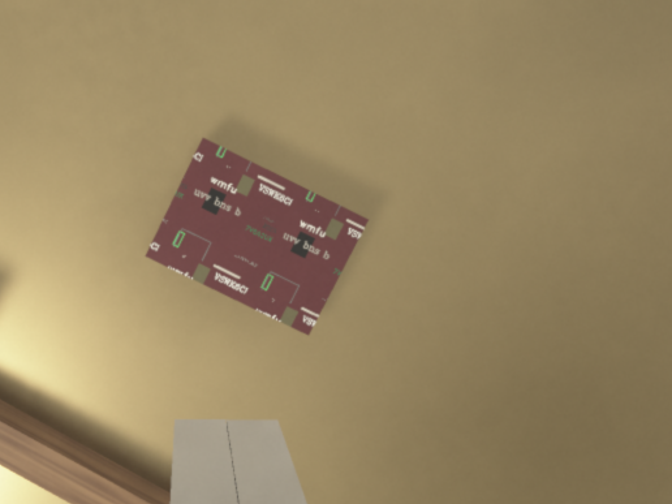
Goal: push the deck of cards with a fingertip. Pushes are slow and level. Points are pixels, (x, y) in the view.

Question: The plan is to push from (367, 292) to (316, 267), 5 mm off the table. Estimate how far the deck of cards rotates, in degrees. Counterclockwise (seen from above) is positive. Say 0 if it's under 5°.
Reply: 0
